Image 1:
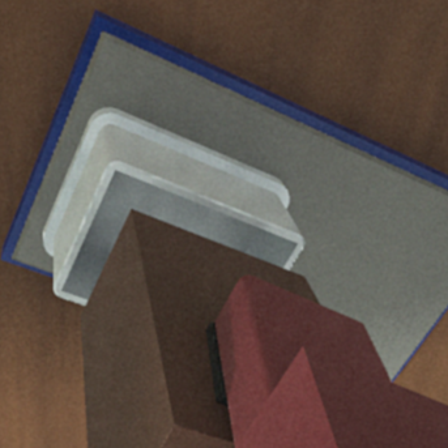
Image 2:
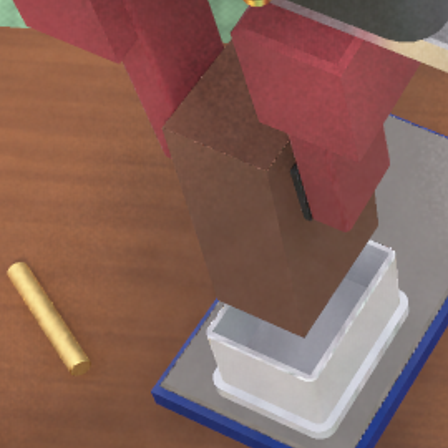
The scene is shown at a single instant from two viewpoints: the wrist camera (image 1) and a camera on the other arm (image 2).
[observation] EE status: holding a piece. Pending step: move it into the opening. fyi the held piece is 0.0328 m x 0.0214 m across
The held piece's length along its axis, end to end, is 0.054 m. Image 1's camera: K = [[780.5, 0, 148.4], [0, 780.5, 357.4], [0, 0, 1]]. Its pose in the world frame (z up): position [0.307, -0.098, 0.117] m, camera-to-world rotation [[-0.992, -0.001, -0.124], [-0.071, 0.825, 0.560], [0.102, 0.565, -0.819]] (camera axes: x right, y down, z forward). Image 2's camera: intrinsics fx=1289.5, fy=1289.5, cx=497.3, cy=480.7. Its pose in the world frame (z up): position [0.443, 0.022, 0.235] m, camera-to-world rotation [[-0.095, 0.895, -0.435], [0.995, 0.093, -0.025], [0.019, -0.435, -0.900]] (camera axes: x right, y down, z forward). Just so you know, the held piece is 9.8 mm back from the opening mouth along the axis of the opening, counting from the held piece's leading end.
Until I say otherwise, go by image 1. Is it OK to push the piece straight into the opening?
Yes. It's lined up and straight, so push it straight in.
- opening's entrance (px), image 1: (179, 267)
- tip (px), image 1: (192, 295)
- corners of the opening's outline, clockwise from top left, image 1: (115, 169), (298, 243), (233, 349), (61, 290)
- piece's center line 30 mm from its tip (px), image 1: (223, 402)
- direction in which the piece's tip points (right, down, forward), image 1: [-0.10, -0.56, 0.82]
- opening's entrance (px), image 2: (302, 291)
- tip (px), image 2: (299, 262)
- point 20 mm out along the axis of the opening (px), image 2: (291, 237)
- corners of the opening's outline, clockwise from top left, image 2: (294, 212), (389, 253), (310, 375), (212, 331)
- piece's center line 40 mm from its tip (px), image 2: (273, 138)
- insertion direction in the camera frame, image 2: [-0.02, 0.44, 0.90]
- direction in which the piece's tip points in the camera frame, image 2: [-0.01, 0.43, 0.90]
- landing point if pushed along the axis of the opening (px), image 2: (304, 288)
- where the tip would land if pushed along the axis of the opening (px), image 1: (184, 269)
